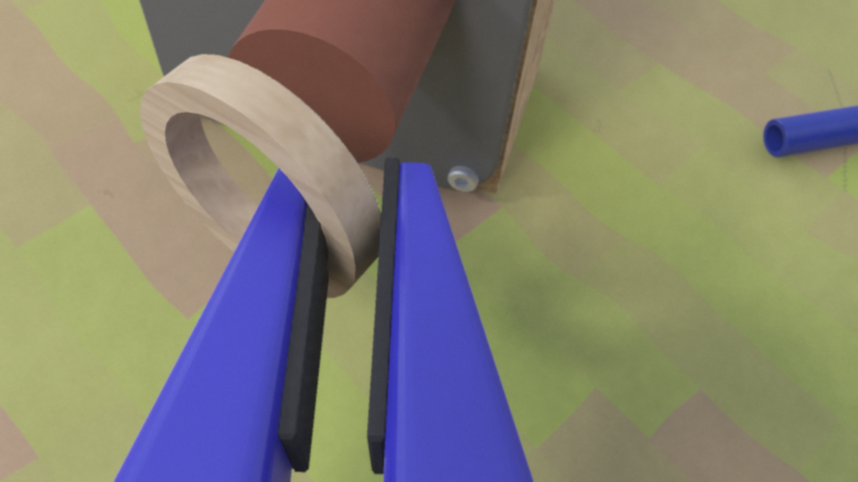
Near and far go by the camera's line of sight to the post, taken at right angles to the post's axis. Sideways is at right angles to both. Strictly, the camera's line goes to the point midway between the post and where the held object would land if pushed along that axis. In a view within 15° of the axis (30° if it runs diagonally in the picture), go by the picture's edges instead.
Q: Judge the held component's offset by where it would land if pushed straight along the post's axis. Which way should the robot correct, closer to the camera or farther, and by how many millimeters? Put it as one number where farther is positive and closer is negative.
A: +1 mm
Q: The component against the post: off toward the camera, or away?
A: toward the camera
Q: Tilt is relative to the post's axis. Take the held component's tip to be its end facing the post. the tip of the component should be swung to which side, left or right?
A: left
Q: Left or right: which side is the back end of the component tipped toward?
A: Left
